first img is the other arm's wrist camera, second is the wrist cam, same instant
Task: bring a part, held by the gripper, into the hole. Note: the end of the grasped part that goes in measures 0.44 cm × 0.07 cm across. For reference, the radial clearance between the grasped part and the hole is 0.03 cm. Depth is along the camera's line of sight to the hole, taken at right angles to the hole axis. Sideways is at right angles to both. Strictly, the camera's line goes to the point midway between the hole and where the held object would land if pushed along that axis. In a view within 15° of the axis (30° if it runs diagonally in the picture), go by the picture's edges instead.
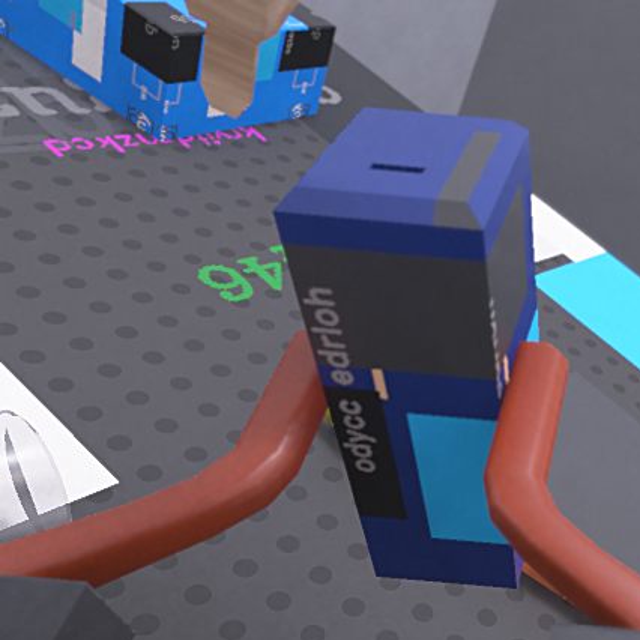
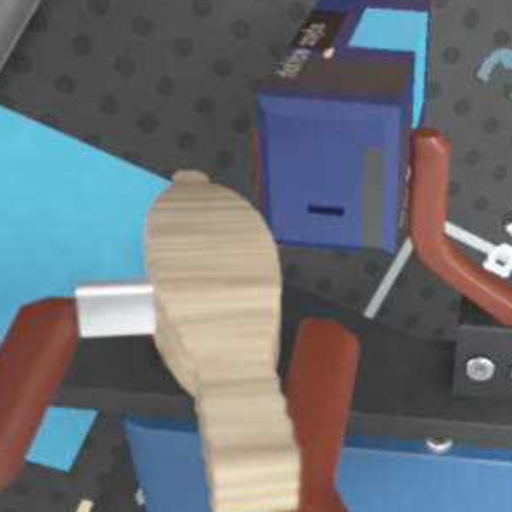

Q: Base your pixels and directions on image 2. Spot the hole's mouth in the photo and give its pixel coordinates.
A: [325, 210]
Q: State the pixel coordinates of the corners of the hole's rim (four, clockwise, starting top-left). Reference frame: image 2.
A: [307, 204], [344, 207], [344, 216], [307, 213]
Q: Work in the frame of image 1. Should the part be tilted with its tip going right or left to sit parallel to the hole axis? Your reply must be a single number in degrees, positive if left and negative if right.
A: -19
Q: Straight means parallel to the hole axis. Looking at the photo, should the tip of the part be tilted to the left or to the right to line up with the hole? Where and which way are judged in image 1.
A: To the right.
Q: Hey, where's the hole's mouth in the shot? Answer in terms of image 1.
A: [397, 168]
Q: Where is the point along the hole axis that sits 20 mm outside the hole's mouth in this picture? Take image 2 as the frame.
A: [297, 286]
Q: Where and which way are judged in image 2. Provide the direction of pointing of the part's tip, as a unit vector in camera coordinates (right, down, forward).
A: [-0.28, -0.56, 0.78]
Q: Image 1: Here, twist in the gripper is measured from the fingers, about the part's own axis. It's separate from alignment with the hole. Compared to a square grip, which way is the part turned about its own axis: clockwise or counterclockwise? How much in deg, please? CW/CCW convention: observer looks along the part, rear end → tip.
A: Clockwise, 4°
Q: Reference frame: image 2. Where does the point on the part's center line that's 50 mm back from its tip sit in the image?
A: [236, 394]
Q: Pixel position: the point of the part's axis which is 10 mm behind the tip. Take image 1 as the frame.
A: [235, 11]
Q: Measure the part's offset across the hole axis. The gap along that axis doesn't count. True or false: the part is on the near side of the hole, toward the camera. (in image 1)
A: False
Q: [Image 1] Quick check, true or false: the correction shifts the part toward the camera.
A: True
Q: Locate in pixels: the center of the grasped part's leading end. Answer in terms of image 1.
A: [224, 112]
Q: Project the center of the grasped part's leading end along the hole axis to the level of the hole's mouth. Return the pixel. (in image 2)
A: [192, 166]
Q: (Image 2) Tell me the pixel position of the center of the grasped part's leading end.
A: [188, 172]
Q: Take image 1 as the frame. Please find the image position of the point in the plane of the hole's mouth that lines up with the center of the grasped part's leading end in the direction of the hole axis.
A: [229, 129]
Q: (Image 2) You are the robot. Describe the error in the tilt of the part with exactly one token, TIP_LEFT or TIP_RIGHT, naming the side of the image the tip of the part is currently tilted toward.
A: TIP_LEFT
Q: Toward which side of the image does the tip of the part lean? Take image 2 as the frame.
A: Left
